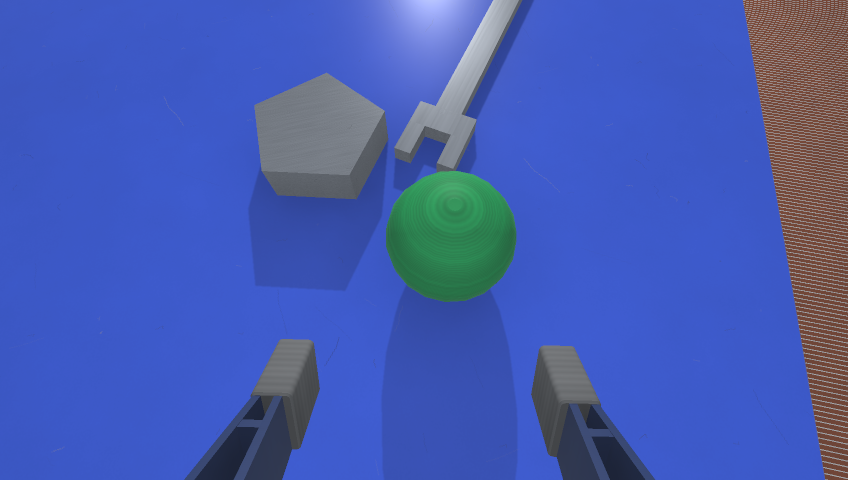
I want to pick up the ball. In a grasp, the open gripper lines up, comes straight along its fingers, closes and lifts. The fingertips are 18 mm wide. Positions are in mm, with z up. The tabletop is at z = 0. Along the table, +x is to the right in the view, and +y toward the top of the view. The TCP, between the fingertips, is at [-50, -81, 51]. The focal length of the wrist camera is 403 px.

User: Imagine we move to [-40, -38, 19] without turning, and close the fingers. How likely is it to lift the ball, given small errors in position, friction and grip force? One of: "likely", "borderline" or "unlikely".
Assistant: likely
